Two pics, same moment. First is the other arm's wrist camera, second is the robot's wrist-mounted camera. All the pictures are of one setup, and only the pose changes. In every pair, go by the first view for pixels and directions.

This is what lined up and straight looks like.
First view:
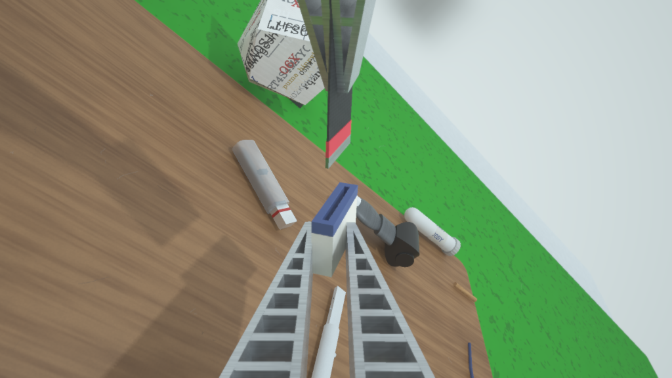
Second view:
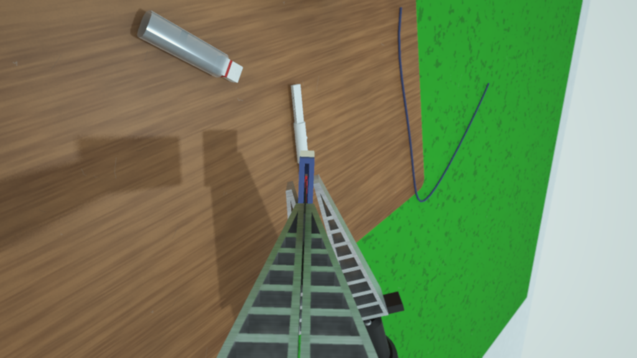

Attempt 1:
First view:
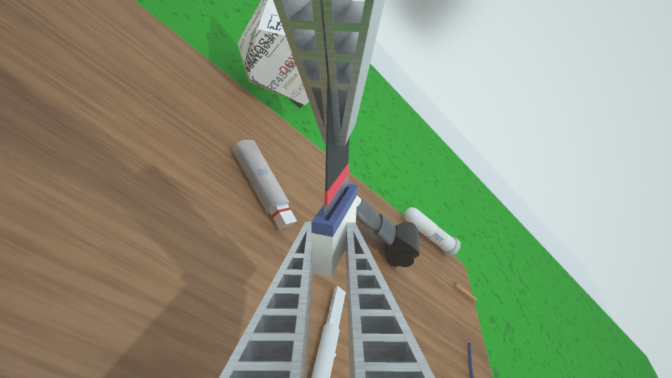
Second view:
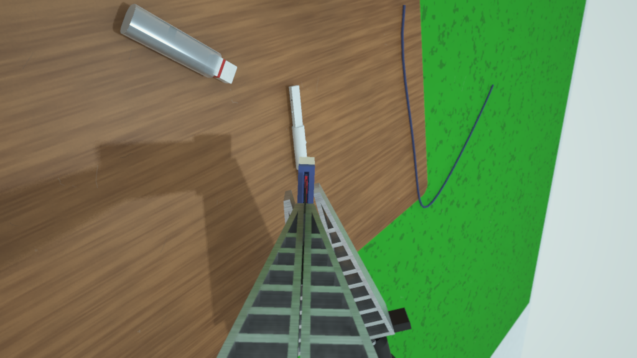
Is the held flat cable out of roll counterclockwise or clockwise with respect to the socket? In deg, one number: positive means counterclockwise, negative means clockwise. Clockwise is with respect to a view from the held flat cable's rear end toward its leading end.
0
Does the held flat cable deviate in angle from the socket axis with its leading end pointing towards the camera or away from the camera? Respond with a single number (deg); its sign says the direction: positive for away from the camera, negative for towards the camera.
0
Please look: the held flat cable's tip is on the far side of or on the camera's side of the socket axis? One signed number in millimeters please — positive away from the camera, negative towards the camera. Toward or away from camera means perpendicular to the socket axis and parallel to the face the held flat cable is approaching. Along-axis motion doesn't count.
0
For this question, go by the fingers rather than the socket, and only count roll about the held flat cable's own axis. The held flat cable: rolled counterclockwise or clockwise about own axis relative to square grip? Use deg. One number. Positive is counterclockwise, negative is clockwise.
0
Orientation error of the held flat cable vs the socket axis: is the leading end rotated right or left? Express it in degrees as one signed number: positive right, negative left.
0
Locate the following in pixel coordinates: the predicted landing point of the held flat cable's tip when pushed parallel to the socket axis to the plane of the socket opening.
(336, 201)

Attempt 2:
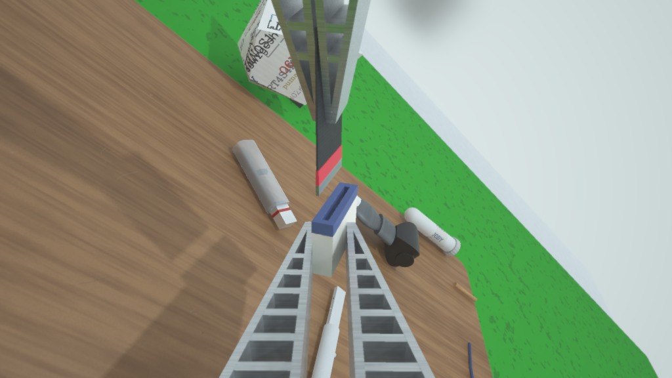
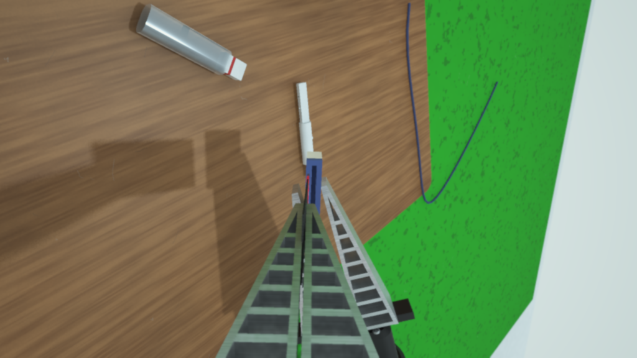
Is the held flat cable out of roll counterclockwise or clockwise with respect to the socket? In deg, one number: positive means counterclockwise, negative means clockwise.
0
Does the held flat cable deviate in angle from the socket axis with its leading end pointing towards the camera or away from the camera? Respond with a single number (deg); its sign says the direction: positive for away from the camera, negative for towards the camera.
0
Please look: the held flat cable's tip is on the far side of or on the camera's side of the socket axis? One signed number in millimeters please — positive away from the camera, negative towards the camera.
0
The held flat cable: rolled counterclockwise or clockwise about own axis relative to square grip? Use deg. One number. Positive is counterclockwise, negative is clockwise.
0
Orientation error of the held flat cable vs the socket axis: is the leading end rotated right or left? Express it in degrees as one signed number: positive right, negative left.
1
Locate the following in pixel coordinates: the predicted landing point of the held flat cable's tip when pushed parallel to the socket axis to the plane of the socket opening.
(329, 201)

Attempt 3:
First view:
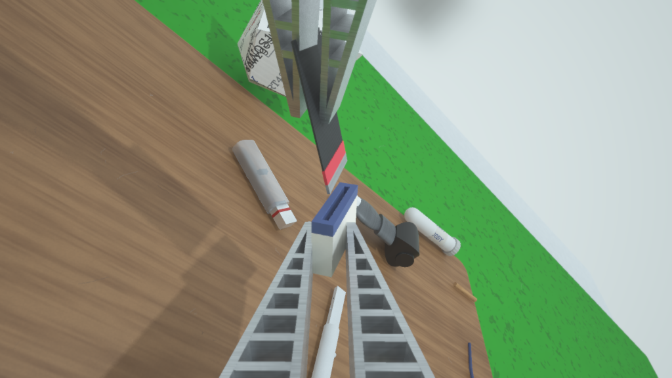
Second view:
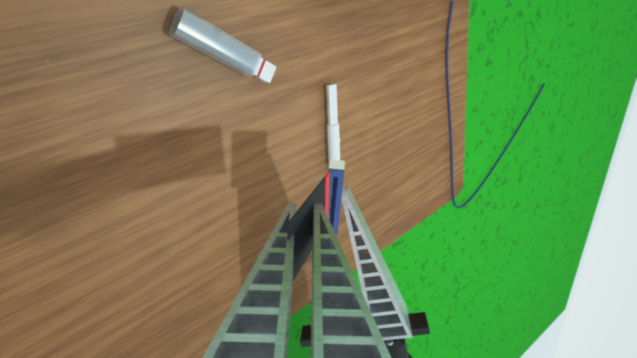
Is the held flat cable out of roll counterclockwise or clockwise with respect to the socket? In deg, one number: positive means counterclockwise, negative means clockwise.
2
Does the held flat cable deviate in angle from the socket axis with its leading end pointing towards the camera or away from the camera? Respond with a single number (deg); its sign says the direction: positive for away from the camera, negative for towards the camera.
2
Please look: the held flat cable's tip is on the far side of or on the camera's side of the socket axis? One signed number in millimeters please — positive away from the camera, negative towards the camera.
8
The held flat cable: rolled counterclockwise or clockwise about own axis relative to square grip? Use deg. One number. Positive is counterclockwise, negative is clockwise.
1
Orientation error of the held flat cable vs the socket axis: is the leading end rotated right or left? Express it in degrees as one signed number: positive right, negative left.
13
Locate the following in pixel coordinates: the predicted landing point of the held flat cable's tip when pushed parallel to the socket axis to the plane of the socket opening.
(337, 193)
